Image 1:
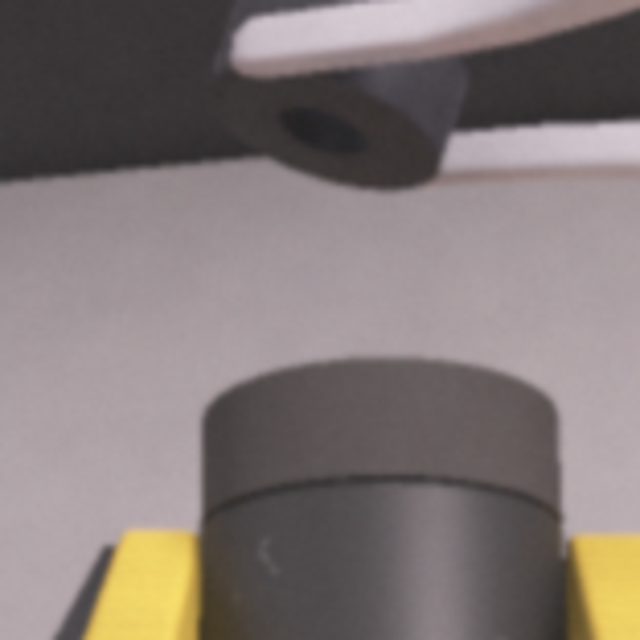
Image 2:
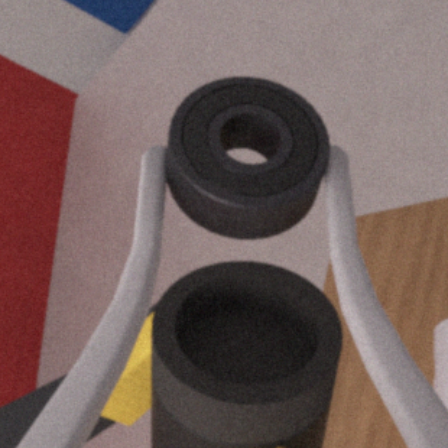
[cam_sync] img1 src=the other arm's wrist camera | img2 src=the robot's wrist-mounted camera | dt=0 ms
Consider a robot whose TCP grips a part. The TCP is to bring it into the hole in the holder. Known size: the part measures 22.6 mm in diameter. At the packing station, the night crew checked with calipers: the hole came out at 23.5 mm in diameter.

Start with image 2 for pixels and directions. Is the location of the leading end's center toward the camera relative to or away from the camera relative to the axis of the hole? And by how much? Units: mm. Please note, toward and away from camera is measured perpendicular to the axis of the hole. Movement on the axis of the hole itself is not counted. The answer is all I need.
Away, 4 mm

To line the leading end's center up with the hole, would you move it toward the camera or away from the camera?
Toward

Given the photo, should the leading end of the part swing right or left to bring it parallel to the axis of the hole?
Right

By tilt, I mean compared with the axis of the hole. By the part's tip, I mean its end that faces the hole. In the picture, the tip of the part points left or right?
left

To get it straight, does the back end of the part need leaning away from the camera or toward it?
Away from the camera
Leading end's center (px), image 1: (323, 132)
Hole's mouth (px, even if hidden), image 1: (379, 425)
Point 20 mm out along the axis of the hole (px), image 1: (377, 215)
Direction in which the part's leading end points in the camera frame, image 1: [-0.30, 0.94, -0.16]
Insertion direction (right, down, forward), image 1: [0.00, 0.96, -0.27]
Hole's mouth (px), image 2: (247, 326)
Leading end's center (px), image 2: (243, 172)
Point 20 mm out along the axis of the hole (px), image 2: (256, 234)
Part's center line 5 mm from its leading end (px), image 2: (247, 153)
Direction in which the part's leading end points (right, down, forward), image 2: [-0.12, 0.55, 0.82]
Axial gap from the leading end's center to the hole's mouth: 28 mm
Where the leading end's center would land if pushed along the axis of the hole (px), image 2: (232, 307)
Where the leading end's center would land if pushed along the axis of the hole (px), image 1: (323, 424)
